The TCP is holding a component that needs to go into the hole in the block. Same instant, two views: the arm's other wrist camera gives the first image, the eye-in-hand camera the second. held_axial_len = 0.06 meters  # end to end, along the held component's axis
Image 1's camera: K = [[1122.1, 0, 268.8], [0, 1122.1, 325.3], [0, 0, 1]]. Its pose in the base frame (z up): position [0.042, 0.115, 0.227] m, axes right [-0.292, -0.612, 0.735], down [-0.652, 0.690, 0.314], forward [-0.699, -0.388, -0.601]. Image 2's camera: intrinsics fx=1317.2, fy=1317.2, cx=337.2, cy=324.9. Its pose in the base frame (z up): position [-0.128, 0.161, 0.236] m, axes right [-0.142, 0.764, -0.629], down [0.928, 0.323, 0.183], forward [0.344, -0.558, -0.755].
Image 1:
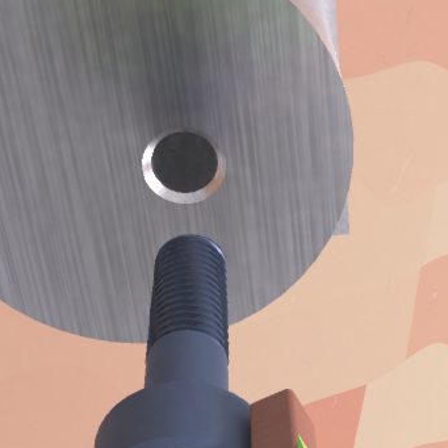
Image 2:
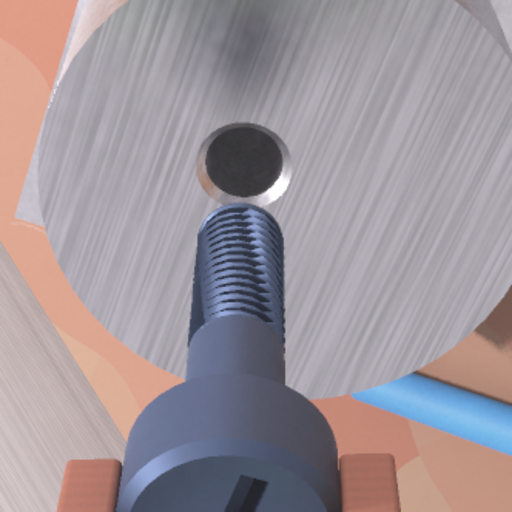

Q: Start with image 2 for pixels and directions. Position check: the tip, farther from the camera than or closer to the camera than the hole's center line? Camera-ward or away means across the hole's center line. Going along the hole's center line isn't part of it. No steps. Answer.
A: closer
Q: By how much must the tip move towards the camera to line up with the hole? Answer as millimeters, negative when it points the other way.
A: -3.8
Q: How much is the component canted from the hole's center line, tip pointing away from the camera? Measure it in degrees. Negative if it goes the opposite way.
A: 0
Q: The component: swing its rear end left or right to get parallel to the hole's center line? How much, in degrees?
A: 0 deg
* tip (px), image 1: x=190, y=264
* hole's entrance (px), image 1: x=184, y=166
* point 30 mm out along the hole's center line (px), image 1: x=180, y=246
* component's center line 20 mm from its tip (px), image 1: x=188, y=331
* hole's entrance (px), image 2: x=244, y=166
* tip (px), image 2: x=240, y=238
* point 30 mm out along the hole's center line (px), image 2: x=240, y=263
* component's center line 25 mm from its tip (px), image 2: x=236, y=339
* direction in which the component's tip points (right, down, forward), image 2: [-0.04, -0.55, 0.83]
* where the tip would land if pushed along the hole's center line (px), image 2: x=244, y=144
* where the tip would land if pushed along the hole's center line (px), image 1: x=193, y=183
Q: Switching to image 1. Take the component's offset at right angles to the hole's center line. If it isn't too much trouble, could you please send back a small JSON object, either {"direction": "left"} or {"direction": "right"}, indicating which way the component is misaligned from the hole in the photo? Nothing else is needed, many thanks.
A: {"direction": "right"}
